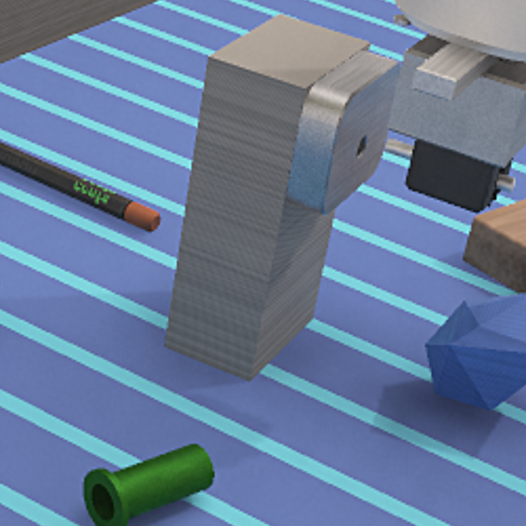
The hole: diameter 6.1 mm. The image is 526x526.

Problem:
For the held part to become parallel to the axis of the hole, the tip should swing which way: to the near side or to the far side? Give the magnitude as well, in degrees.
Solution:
far side, 0.1°

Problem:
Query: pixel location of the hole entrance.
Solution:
(362, 146)

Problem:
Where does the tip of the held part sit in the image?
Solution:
(388, 145)

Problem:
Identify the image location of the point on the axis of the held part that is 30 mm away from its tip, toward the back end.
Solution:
(485, 176)

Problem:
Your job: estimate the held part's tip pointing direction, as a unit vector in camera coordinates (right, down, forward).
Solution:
[-0.88, -0.34, 0.34]

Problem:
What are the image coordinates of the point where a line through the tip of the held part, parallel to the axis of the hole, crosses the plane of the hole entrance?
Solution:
(363, 137)

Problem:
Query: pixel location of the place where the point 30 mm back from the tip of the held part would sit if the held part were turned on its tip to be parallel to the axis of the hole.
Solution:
(484, 177)
